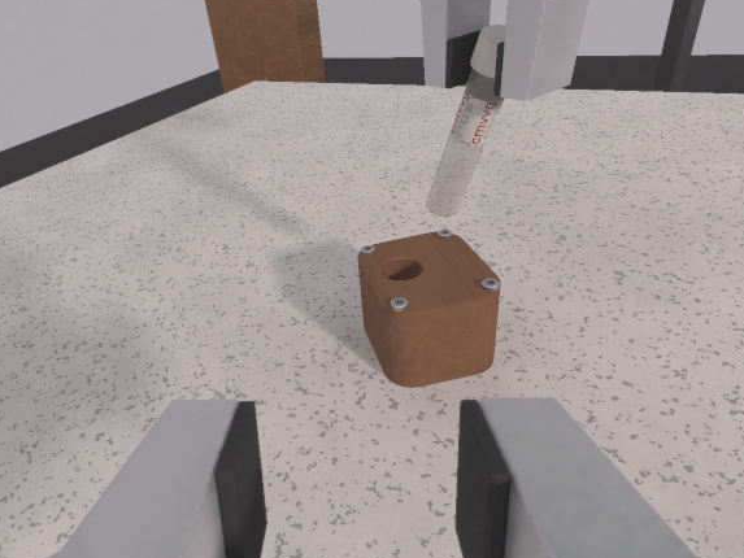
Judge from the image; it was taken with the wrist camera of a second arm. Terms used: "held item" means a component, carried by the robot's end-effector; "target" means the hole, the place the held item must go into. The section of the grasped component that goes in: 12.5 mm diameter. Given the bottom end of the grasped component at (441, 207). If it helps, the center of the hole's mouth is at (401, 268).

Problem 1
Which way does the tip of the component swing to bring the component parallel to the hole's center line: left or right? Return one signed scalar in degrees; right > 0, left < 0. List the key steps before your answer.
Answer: Tip at (441, 207)
50 mm back along its center line: (487, 86)
If it were straight, that would be at (443, 71)
The difference has a component of 42.1 px right
At about 3.27 px/mm, that's 42.1 / 3.27 = 12.9 mm
Its upper end leans asin(12.9 / 50) = 15° that way, so its tip points left
So: 15

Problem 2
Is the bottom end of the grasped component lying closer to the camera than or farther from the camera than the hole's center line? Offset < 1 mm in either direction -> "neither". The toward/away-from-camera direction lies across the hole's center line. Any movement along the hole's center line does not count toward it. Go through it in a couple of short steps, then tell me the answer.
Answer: Tip at (441, 207), hole at (401, 268)
Gap along the axis ≈ 18.0 mm
Pushed straight in, it lands at (440, 247)
Its miss has a component of 20.0 px farther from the camera
Scale that way ≈ 1.31 px/mm
Offset = 20.0 / 1.31 = 15.3 mm
So: Farther

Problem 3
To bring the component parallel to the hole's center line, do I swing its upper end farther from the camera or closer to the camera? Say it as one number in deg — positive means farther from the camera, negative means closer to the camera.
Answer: 14
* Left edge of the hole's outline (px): (381, 268)
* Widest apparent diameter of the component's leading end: 30 px
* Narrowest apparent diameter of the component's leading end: 18 px
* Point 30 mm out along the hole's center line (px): (398, 198)
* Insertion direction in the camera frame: [0.15, 0.82, 0.55]
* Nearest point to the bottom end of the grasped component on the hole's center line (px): (399, 227)
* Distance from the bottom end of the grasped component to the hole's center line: 21.6 mm
